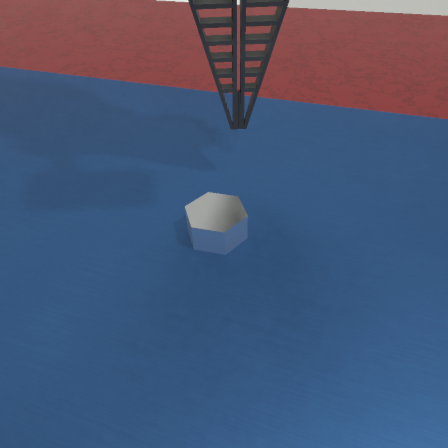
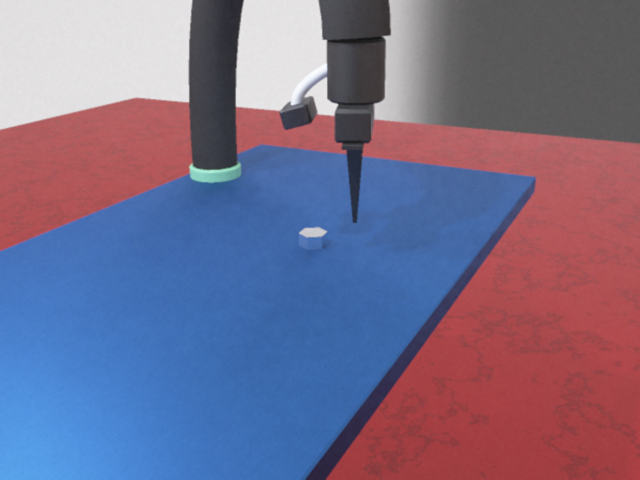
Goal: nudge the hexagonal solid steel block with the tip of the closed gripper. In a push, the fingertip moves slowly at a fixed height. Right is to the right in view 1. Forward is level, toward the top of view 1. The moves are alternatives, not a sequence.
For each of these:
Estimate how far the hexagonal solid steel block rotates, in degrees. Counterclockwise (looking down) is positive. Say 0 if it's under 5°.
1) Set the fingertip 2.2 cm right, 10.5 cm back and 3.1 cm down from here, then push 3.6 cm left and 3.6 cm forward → -18
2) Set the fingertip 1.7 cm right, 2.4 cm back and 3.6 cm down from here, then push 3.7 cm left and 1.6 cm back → 19
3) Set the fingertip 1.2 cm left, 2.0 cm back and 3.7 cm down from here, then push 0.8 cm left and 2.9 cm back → 19
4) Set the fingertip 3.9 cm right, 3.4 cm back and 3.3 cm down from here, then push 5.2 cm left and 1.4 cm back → 29
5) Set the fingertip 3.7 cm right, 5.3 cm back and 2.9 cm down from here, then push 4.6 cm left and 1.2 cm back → -30
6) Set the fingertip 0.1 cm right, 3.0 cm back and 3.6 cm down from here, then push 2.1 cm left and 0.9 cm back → 15
